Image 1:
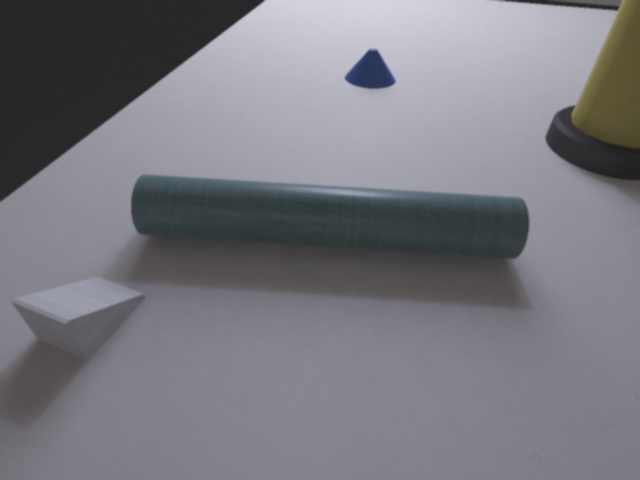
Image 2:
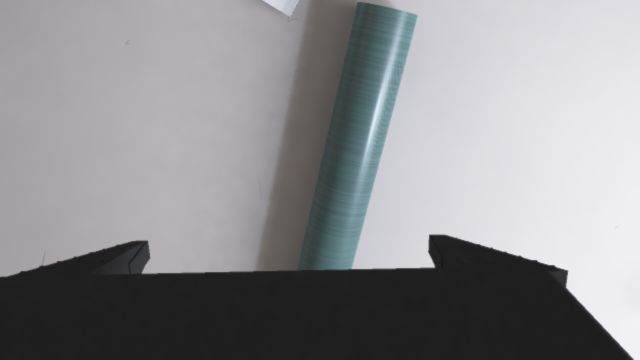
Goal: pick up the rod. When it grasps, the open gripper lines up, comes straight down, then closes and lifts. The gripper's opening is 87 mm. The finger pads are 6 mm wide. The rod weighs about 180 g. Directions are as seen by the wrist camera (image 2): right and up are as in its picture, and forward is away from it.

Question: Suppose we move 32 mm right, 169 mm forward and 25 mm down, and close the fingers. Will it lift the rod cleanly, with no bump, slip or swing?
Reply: Yes.

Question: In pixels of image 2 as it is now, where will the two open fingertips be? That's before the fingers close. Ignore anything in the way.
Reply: (286, 252) and (422, 250)

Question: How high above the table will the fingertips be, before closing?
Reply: 18 mm

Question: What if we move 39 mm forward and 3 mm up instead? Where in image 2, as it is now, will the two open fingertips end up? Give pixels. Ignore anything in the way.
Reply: (182, 228) and (407, 223)

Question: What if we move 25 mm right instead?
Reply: (230, 249) and (509, 243)

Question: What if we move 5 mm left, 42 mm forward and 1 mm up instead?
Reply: (171, 232) and (393, 227)

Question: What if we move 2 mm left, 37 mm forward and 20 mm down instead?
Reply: (175, 287) and (402, 283)

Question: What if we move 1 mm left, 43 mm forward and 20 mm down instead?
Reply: (183, 284) and (403, 279)
